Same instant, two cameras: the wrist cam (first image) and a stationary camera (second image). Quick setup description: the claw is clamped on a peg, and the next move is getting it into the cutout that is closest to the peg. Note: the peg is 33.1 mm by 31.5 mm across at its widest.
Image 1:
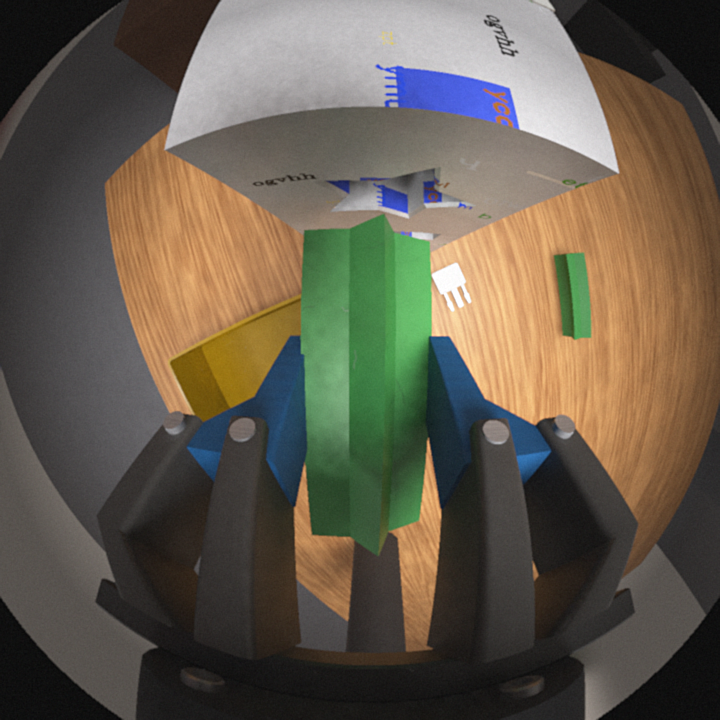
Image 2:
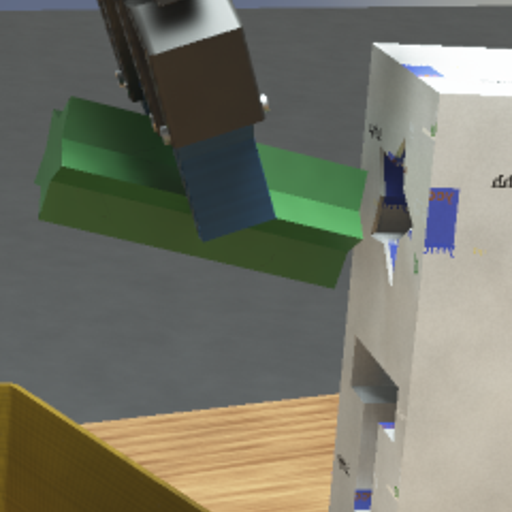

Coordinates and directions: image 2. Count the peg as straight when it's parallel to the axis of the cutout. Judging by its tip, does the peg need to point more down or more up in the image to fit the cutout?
up
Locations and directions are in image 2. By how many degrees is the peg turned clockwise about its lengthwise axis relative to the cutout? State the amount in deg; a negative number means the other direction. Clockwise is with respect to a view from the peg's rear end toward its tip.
-4
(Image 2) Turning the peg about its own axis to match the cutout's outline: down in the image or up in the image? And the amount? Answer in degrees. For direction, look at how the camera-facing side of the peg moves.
4° down
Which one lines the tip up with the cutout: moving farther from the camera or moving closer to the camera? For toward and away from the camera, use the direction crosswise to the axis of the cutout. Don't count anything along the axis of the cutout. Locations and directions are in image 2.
closer
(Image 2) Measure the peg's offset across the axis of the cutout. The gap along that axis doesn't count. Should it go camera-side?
Yes.
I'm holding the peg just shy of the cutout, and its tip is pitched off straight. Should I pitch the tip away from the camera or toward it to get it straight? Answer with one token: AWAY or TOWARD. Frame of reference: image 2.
TOWARD
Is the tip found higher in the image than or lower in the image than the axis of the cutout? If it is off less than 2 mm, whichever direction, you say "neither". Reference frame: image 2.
lower
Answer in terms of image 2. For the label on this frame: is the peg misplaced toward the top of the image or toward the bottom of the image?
Bottom
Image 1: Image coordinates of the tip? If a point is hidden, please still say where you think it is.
[365, 241]
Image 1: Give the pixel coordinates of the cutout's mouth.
[393, 198]
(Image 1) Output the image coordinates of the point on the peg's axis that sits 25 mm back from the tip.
[365, 332]
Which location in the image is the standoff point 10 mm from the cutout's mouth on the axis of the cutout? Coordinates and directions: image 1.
[393, 235]
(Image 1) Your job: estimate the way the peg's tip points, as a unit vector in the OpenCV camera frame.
[0.00, -1.00, -0.07]
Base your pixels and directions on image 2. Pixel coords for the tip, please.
[345, 226]
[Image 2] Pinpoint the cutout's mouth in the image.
[391, 206]
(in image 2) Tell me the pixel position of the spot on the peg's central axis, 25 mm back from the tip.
[258, 205]
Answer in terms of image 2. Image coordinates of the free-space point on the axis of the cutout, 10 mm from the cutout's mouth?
[355, 205]
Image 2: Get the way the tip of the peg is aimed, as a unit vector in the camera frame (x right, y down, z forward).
[0.92, 0.21, 0.32]
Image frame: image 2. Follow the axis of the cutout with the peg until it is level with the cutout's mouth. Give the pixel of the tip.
[382, 227]
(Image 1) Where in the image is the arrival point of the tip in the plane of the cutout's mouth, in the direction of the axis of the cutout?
[365, 206]
